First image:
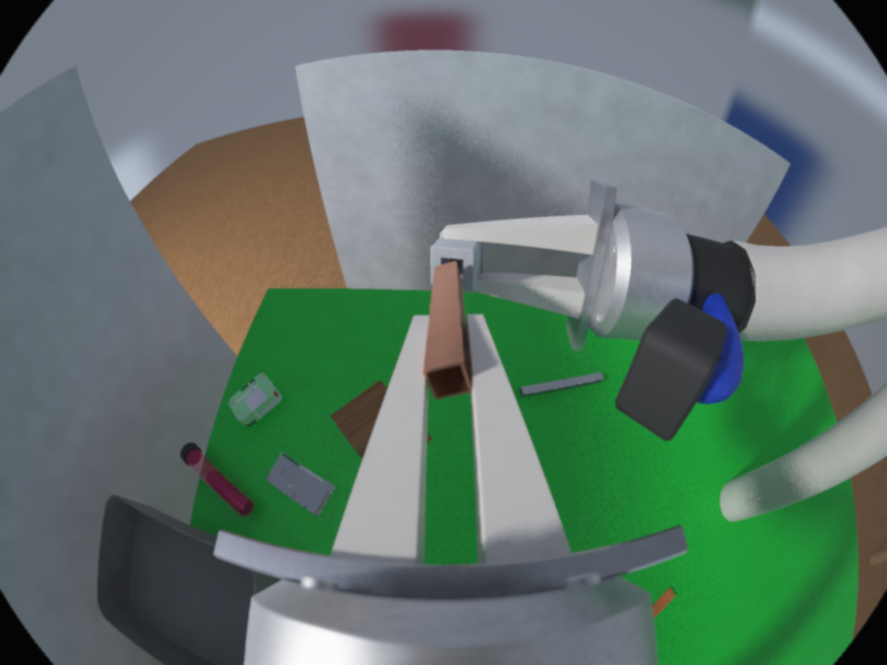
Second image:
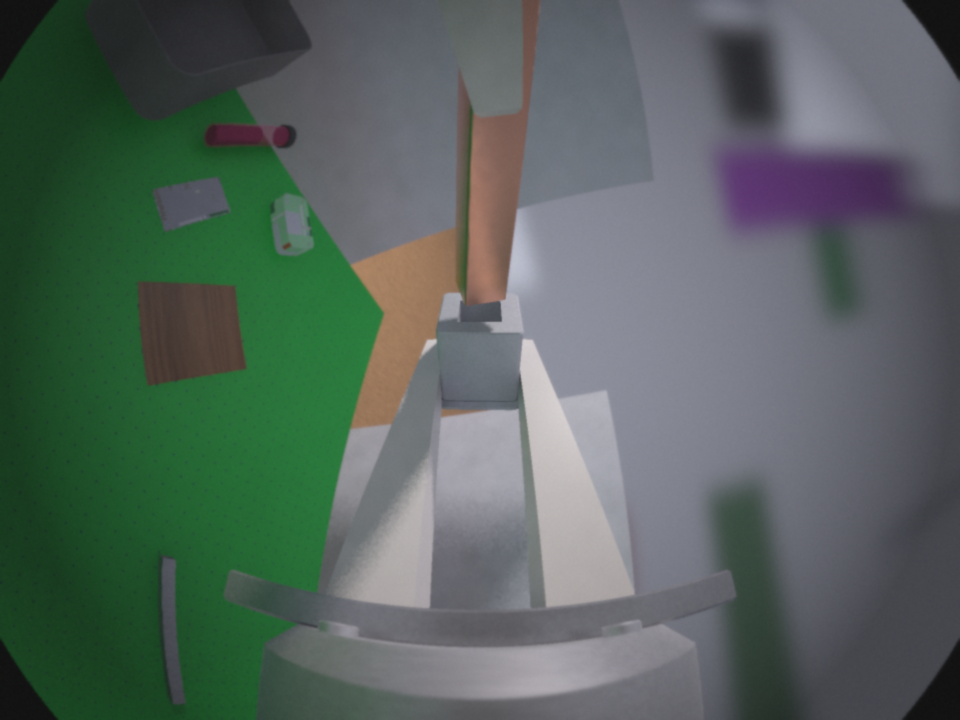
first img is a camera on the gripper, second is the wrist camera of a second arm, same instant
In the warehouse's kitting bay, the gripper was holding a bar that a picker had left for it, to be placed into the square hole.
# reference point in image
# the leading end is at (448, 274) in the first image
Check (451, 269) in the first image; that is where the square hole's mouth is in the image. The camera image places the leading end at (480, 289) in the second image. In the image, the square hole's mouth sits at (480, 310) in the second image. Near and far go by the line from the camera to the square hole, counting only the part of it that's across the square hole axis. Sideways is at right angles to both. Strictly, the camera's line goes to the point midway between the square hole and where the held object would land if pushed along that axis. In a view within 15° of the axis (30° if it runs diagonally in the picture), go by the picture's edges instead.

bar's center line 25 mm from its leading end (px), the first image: (448, 298)
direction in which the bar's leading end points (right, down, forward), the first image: [0.01, -0.53, 0.85]
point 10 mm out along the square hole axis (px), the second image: (480, 273)
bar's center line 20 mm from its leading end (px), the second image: (484, 214)
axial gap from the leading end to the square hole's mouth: 6 mm
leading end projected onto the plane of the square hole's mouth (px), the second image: (480, 310)
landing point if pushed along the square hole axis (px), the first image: (451, 269)
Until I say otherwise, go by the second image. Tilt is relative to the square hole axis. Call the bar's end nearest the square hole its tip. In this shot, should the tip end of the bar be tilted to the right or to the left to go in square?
It should be tilted to the right.
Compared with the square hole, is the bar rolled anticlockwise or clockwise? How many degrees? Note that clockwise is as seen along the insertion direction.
17° anticlockwise
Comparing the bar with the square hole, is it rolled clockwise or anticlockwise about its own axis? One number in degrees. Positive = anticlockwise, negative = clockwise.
17
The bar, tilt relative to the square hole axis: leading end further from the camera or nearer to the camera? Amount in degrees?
14° further
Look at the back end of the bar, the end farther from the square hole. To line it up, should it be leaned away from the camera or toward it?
Away
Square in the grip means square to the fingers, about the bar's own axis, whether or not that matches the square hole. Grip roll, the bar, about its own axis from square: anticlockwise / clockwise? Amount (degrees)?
16° anticlockwise
